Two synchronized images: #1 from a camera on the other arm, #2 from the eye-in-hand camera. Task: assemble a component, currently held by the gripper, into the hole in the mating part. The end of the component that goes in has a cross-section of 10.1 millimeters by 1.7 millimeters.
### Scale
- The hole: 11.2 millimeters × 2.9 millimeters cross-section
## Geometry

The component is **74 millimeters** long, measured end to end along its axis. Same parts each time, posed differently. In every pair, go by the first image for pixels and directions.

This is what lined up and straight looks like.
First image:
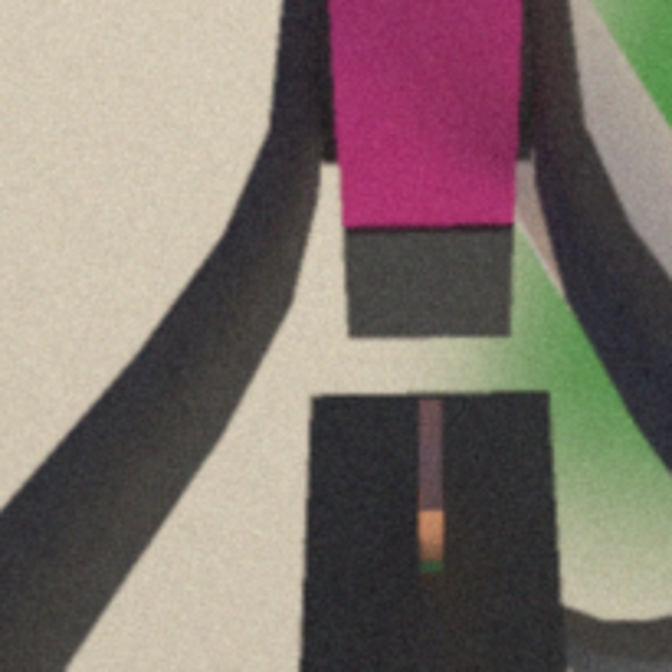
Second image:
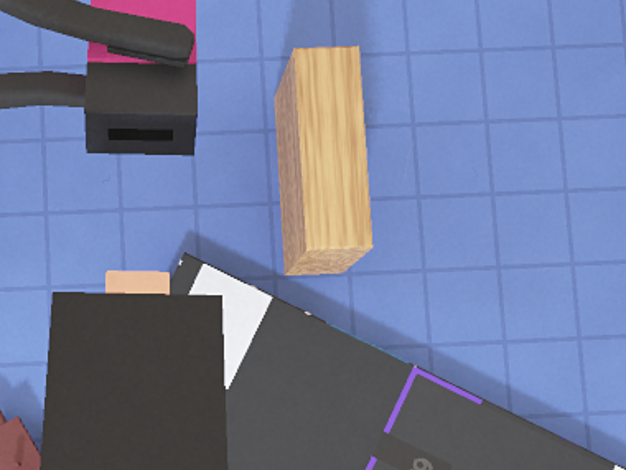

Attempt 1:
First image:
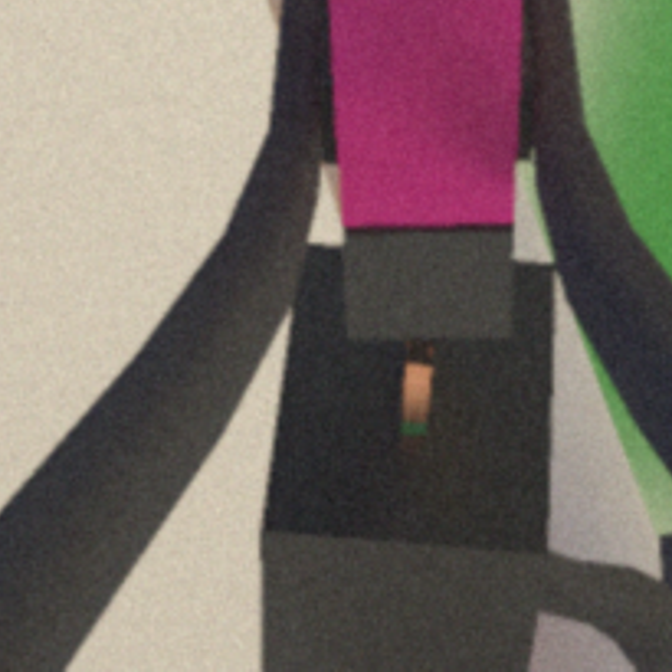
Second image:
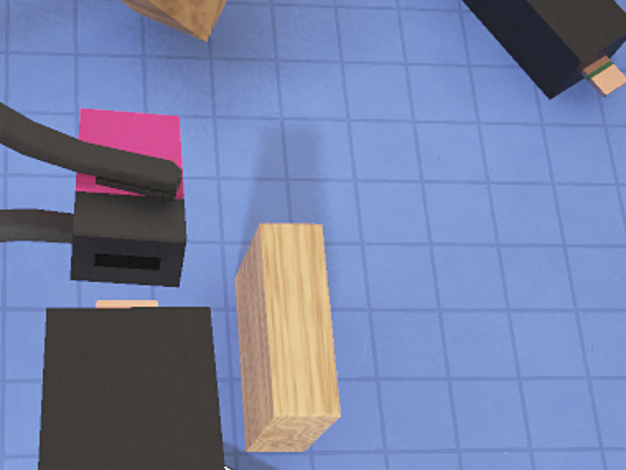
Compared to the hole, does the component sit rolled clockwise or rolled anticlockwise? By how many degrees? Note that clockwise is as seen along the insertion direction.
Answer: 4.6 degrees anticlockwise

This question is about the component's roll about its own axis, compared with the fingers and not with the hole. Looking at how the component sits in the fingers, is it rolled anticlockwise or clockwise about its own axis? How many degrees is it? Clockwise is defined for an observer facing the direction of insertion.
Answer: 0.0 degrees

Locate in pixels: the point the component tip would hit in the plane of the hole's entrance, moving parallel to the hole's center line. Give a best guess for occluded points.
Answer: [422, 221]

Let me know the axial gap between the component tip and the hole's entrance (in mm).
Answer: 10.1

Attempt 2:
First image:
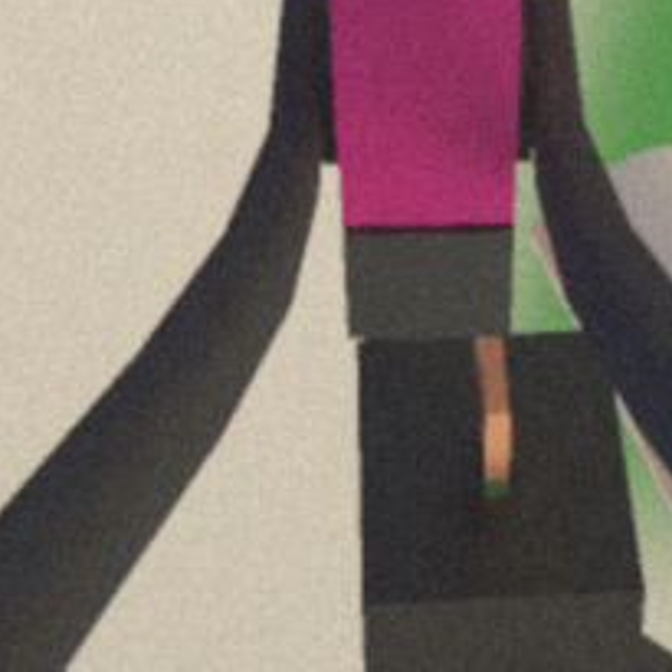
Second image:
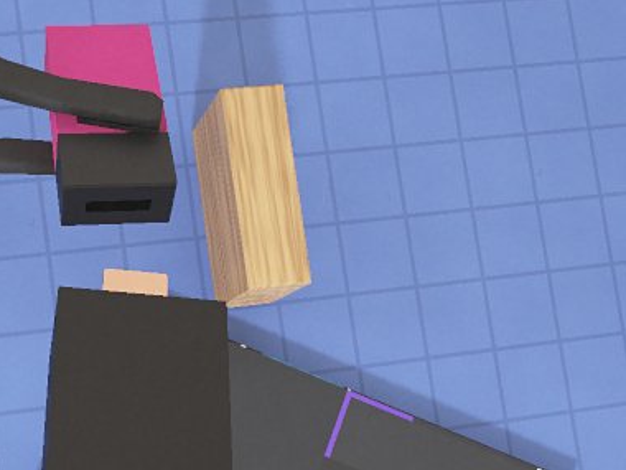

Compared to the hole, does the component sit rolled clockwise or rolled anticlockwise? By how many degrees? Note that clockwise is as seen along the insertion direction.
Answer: 2.1 degrees clockwise

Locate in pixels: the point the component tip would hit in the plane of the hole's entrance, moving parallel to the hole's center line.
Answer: [496, 217]

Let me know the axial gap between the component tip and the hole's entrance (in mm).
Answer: 17.5

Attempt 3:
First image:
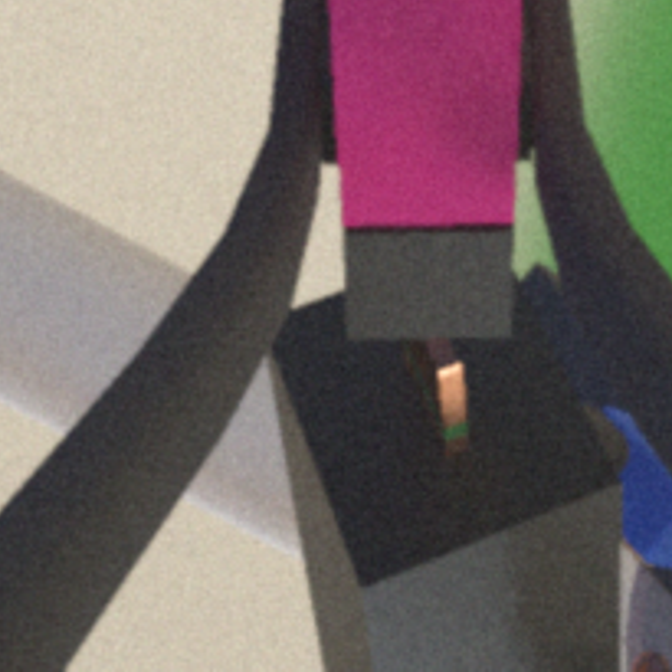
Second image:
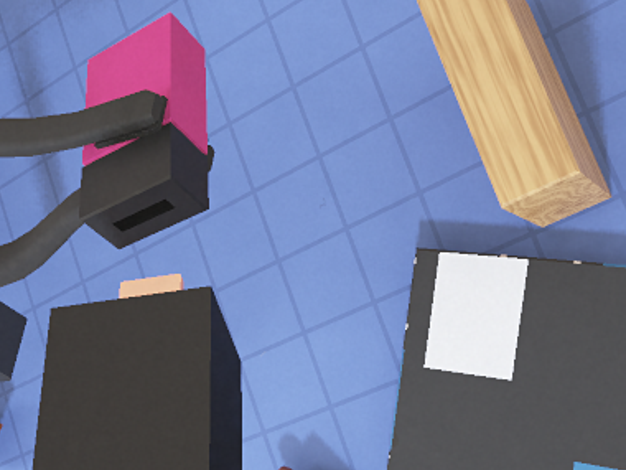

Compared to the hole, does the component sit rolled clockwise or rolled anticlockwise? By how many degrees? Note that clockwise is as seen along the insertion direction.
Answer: 20.7 degrees clockwise

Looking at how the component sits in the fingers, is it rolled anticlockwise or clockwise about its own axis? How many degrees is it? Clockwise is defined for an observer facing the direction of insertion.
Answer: 17.5 degrees anticlockwise

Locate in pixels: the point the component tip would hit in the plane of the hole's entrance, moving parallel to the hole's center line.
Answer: [424, 201]

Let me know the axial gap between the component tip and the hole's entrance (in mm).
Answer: 13.7

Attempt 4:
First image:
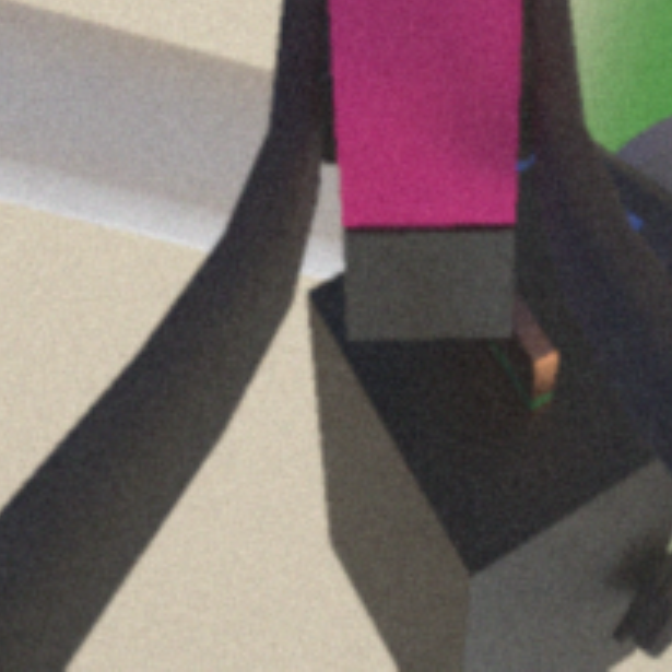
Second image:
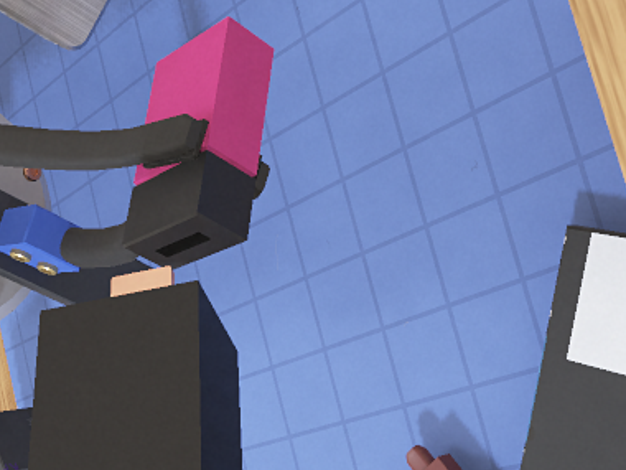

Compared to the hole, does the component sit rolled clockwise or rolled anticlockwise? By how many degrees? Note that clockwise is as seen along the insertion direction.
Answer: 30.2 degrees clockwise

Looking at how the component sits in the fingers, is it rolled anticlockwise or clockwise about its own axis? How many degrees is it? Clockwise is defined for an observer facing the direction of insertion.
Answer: 21.1 degrees anticlockwise

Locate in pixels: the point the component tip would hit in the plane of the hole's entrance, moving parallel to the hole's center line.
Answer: [511, 236]

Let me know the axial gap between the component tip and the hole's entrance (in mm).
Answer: 7.5
